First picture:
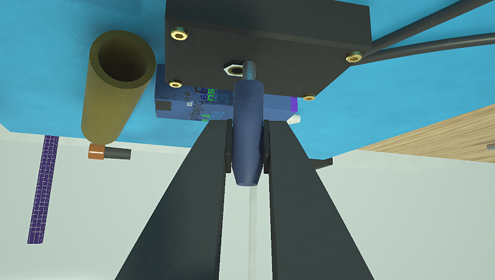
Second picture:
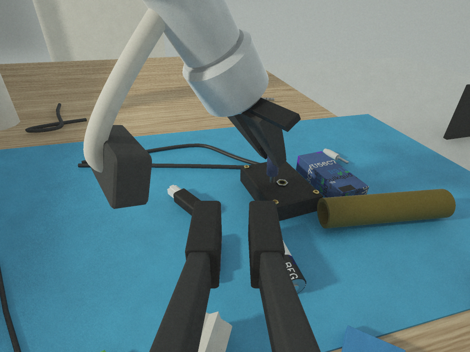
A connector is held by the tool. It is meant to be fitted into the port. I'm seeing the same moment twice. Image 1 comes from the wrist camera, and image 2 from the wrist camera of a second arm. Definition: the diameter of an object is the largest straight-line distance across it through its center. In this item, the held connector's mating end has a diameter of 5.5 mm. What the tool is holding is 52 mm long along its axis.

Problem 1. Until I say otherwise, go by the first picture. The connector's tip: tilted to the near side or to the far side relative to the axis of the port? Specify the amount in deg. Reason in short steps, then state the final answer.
If it were straight, the connector would be seen about 63° from end-on
It's seen about 61° from end-on
Its back end leans 63 - 61 = 2° to the near side, so its tip points to the far side
=> far side, 2 deg
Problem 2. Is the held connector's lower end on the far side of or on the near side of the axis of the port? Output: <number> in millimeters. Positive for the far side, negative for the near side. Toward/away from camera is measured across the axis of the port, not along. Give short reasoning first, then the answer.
The first picture: tip at (249, 62), port at (237, 70)
The second picture: tip at (271, 182), port at (282, 182)
Let g be the gap along the axis, d the offset away from the first picture's camera, and s the offset to the right in the first picture
s ≈ 5.0 mm
In the first picture it looks -3.6 mm out along the axis: 0.9 g + 0.43 d - 0.01 s = -3.6
In the second picture it looks -11.1 mm across the axis (right is positive): 0.71 d - 0.7 s = -11.1
Solving: g = 1.2 mm, d = -10.7 mm
=> -10.7
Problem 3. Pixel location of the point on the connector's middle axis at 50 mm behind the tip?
(247, 179)
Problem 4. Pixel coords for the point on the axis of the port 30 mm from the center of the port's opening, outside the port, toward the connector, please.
(236, 134)
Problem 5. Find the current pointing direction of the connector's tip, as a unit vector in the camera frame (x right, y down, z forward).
[0.02, -0.96, 0.29]
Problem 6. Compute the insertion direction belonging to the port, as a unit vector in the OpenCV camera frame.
[0.02, -0.97, 0.25]
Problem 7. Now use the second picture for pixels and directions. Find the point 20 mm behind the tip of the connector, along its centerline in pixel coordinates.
(272, 166)
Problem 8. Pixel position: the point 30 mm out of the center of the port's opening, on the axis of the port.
(285, 158)
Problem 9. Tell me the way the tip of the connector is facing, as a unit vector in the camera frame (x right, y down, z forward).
[0.02, 0.82, 0.57]
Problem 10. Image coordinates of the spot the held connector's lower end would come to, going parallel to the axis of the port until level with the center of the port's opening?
(271, 183)
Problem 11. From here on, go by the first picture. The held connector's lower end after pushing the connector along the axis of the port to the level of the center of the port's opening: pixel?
(249, 59)
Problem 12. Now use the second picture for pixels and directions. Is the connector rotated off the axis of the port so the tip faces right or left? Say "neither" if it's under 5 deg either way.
neither
